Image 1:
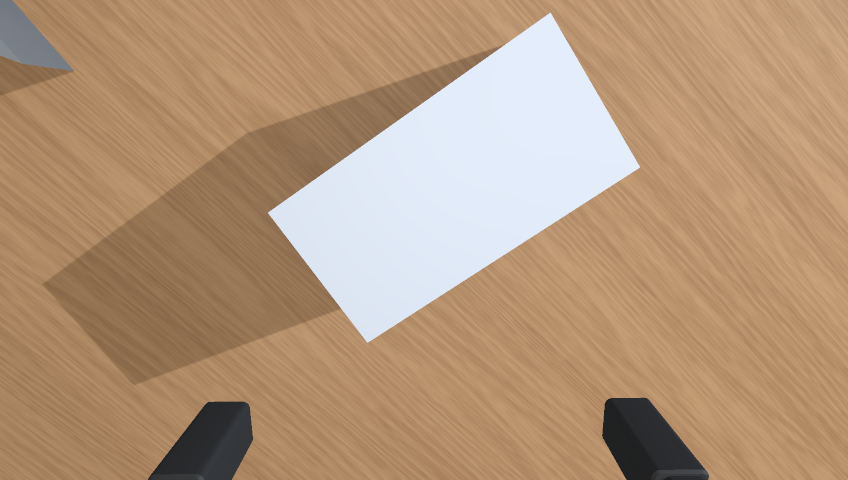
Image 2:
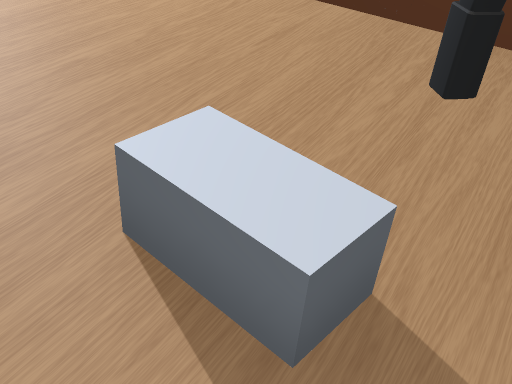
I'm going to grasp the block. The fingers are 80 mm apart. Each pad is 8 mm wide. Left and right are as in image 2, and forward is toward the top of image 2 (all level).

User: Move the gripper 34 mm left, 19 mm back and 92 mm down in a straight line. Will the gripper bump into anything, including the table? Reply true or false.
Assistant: true
